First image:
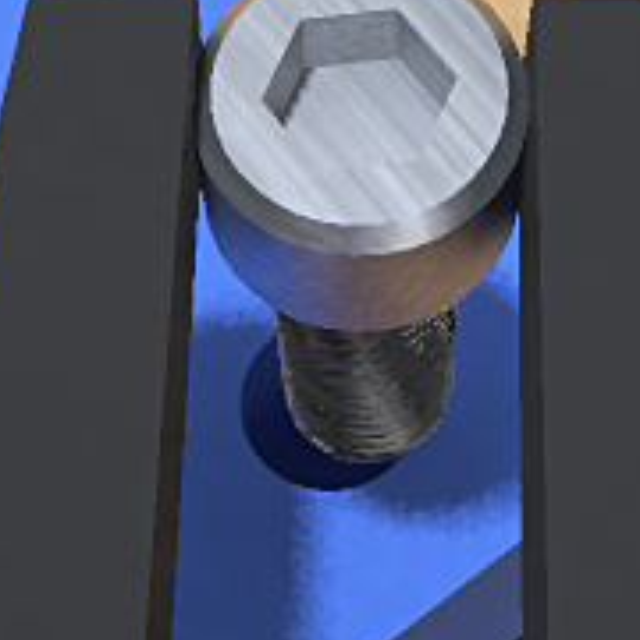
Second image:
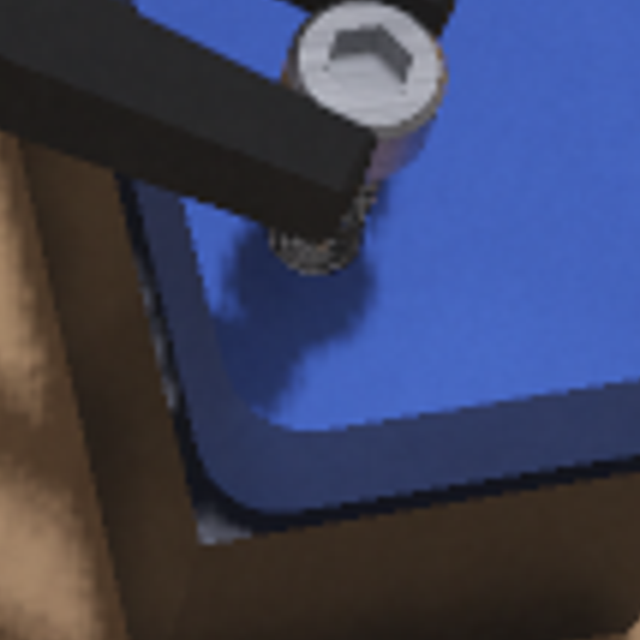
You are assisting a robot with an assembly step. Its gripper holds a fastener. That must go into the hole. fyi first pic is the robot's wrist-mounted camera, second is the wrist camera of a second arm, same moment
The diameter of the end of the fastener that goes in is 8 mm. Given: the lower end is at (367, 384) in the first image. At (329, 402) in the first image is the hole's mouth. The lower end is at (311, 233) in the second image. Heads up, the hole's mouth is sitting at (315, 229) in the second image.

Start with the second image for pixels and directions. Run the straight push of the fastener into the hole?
No. Move the fastener 1.7 mm farther from the camera. Then push it straight in.
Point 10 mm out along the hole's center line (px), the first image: (330, 322)
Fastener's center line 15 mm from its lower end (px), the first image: (364, 253)
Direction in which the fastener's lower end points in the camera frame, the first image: [0.00, 0.56, 0.83]
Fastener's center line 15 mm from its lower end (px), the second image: (338, 152)
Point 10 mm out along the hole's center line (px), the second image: (332, 178)
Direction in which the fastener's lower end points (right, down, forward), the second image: [-0.04, 0.49, 0.87]
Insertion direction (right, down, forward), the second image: [-0.03, 0.47, 0.88]
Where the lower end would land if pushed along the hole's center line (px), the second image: (307, 245)
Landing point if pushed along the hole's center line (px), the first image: (367, 403)

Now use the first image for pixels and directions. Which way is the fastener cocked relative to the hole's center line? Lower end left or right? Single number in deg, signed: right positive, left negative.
+1

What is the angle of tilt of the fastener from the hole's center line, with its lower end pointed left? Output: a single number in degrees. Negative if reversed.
-1
